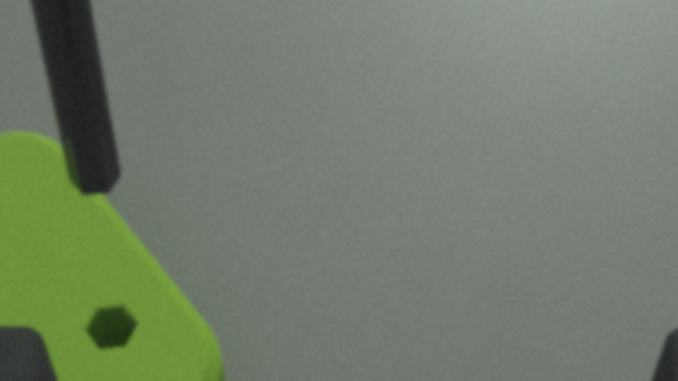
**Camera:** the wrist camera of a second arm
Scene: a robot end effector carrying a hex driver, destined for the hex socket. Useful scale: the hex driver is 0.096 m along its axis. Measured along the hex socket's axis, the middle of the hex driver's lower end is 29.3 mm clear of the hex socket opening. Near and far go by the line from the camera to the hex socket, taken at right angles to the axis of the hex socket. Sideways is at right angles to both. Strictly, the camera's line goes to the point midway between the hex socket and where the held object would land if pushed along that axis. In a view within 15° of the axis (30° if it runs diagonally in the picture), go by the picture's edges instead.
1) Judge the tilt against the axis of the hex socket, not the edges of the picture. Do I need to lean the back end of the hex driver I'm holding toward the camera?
Yes.

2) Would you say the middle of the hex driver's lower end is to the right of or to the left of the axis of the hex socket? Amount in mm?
Right, 4 mm

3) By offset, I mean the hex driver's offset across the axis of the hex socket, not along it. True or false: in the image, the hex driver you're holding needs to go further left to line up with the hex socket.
True

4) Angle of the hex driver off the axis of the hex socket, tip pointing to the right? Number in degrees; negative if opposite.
-5

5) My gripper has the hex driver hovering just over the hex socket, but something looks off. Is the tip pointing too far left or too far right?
Too far left.

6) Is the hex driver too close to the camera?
No.

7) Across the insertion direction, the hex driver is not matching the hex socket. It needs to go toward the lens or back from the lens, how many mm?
Toward the lens, 4 mm.

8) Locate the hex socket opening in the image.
(110, 327)

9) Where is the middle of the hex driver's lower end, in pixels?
(95, 179)

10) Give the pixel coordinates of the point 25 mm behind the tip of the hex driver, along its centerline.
(65, 25)

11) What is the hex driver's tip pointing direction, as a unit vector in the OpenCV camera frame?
[0.00, 0.60, 0.80]

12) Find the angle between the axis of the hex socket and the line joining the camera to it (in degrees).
29°

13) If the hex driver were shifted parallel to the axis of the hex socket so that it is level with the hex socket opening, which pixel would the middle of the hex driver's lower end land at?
(131, 292)
